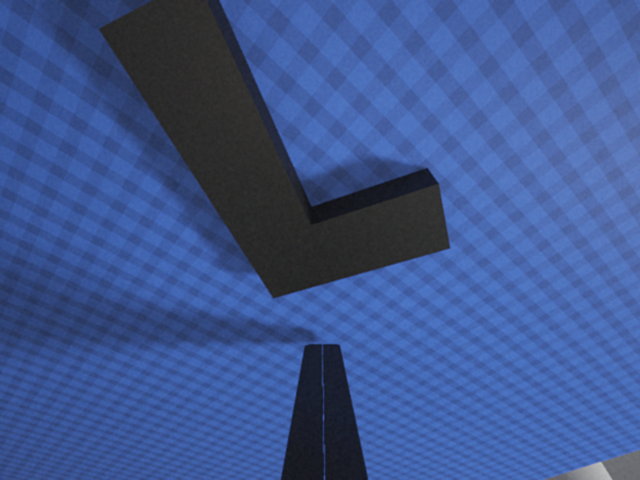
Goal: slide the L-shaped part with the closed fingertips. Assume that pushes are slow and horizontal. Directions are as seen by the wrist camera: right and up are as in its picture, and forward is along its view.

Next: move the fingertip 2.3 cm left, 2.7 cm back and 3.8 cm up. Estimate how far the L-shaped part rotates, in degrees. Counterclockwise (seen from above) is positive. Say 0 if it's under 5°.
-21

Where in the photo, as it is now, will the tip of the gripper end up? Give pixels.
[247, 252]

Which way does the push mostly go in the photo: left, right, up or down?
up

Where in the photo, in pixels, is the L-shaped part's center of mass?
[292, 192]

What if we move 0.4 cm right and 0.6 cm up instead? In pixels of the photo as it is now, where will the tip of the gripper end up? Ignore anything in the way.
[333, 334]
